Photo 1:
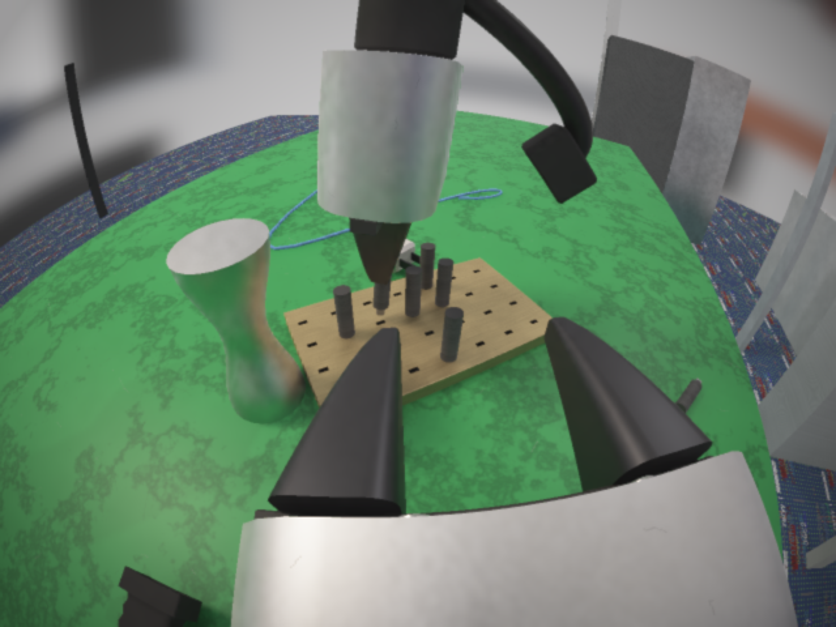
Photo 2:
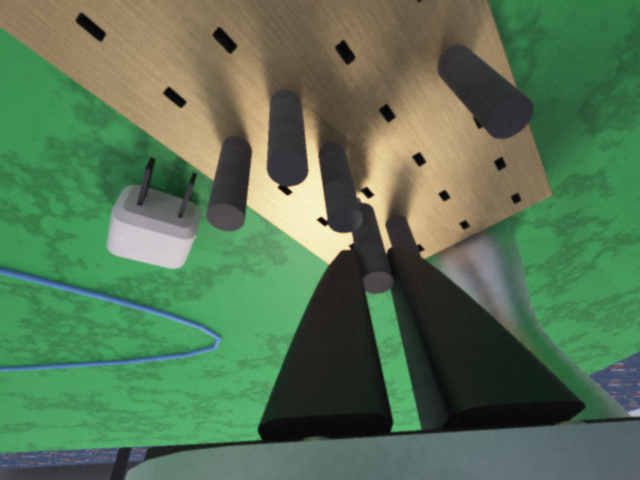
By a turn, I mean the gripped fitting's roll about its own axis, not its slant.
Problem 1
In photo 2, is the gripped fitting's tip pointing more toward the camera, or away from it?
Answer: Away
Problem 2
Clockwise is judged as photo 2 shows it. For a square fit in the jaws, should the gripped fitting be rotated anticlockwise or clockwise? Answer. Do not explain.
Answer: Clockwise
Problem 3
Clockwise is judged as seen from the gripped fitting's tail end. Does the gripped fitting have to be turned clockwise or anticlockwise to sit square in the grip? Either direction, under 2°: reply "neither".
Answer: Clockwise
